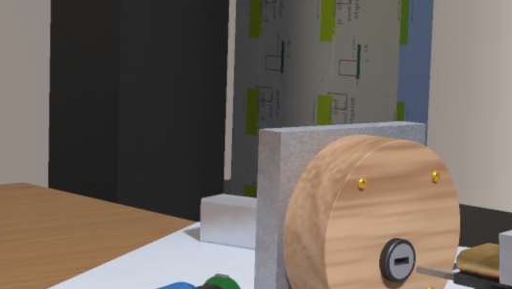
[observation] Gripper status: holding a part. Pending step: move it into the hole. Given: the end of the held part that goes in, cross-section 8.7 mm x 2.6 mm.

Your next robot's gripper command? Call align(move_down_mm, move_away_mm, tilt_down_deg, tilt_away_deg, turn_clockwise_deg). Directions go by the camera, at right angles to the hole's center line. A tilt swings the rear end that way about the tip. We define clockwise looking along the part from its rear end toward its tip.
align(-1.3, -0.4, 1, 1, -8)
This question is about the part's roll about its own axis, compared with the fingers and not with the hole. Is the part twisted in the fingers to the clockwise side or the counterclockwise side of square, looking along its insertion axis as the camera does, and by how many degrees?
the clockwise side, 13 degrees
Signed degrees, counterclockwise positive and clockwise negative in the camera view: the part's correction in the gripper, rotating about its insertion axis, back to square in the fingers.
13°
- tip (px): (418, 268)
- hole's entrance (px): (401, 261)
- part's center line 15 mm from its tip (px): (447, 274)
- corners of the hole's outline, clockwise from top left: (394, 258), (409, 256), (408, 263), (393, 266)
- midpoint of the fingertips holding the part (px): (472, 279)
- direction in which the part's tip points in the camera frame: [-0.58, -0.08, 0.81]
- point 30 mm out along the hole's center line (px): (459, 274)
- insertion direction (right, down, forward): [-0.59, -0.10, 0.80]
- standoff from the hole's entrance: 9.1 mm
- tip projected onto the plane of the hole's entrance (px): (401, 264)
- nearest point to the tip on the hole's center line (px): (418, 265)
